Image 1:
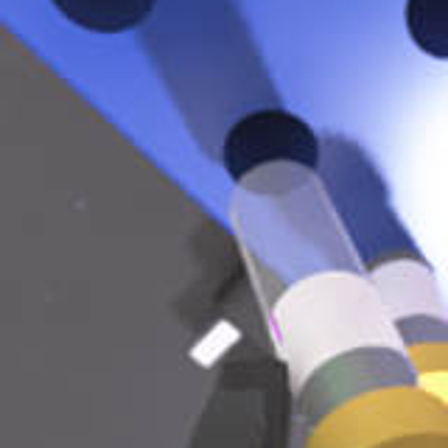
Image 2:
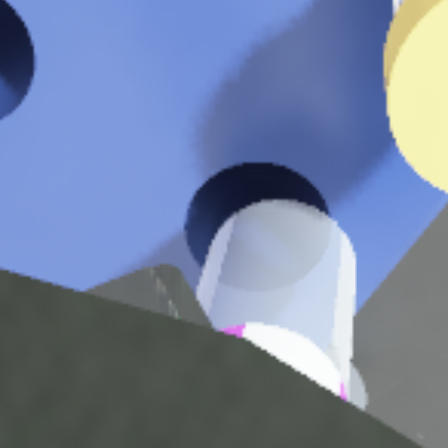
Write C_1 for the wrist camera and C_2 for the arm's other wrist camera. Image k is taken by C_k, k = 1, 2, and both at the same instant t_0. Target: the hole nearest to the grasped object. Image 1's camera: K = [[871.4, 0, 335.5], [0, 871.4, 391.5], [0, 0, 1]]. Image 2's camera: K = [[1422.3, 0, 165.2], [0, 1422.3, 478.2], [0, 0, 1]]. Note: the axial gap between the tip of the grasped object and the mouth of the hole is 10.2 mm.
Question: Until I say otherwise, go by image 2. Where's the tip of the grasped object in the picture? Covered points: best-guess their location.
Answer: (281, 267)
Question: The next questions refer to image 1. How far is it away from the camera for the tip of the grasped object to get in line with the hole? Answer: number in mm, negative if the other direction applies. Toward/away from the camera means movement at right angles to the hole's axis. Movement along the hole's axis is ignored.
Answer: -3
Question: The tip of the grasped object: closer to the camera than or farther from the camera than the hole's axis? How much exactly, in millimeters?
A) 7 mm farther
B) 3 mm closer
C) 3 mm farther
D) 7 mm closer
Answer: C
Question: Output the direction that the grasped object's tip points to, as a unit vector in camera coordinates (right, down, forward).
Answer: [-0.27, -0.67, 0.69]
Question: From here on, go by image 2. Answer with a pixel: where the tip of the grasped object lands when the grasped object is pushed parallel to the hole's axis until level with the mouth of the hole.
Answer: (282, 221)
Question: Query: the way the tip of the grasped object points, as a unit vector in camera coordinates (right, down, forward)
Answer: [0.14, -0.52, 0.84]
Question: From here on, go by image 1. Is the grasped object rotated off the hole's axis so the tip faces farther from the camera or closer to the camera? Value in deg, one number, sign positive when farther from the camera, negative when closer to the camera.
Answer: 0
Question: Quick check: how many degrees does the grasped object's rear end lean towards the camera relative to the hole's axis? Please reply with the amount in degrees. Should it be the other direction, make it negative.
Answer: 0
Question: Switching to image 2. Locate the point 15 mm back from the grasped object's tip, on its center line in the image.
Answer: (270, 327)
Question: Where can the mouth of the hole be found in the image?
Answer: (257, 228)
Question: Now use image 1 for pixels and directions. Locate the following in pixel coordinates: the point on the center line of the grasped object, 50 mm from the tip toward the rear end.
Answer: (364, 409)
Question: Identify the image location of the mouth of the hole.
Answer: (271, 154)
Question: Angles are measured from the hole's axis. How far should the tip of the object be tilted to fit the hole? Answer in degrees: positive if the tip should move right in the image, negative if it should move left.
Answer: +9°
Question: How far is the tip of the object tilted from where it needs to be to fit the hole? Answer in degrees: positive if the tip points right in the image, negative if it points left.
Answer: -9°
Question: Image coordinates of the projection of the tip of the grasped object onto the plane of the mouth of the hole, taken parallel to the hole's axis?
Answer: (271, 169)
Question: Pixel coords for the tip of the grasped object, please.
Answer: (276, 202)
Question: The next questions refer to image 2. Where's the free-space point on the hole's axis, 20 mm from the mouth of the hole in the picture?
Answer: (253, 325)
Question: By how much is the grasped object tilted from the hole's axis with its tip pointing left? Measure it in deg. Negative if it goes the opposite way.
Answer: -4
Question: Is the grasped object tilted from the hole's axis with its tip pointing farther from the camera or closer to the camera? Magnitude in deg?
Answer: Farther, 8°
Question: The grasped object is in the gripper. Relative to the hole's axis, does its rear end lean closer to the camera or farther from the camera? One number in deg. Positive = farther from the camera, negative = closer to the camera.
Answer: -8
